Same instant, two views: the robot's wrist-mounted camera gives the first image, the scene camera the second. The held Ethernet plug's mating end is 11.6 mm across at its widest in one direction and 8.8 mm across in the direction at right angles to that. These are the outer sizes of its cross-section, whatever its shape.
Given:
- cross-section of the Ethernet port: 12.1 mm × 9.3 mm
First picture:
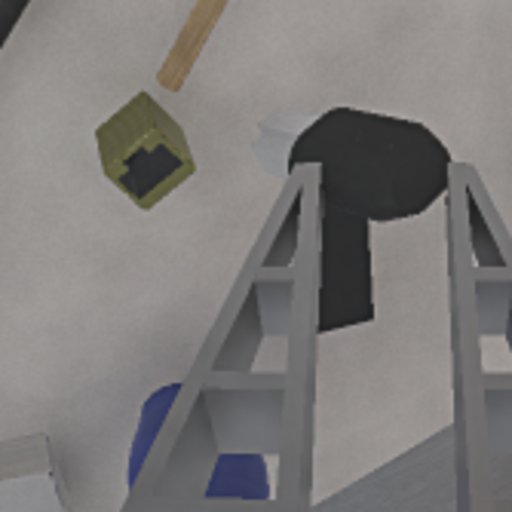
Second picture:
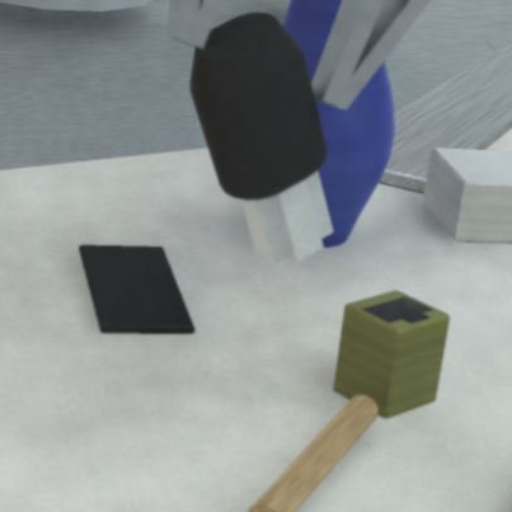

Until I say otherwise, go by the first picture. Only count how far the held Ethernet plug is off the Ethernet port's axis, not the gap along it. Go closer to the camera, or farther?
Farther.

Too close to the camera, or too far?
Too close.

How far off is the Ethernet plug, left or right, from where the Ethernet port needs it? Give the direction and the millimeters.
25.5 mm right

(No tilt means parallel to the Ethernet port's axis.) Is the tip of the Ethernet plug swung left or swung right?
It's swung left.

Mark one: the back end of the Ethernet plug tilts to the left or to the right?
right

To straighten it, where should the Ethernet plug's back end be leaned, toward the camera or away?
It should be leaned away from the camera.

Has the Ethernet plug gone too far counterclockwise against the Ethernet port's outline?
No
